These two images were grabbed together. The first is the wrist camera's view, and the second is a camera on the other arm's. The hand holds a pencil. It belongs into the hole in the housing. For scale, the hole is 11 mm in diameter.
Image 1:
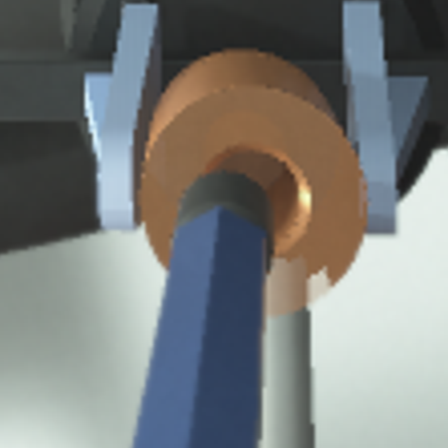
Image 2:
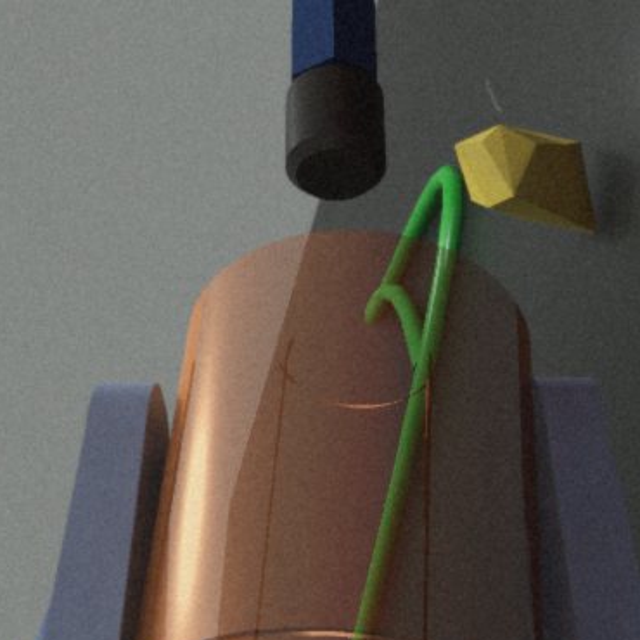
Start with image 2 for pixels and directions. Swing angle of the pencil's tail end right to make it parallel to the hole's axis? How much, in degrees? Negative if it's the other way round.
4

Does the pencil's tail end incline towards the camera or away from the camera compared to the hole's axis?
towards

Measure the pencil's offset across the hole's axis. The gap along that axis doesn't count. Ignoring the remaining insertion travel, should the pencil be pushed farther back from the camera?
No.

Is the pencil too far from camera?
Yes
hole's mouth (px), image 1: [253, 201]
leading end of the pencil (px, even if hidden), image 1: [226, 213]
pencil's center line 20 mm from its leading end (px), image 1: [215, 304]
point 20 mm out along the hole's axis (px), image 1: [260, 246]
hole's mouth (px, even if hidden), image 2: [359, 353]
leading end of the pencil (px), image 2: [335, 175]
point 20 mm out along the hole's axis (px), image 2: [370, 174]
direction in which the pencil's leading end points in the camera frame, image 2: [0.02, 0.87, -0.49]
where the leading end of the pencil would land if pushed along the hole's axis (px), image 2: [316, 386]
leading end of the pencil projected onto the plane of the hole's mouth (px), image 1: [222, 162]
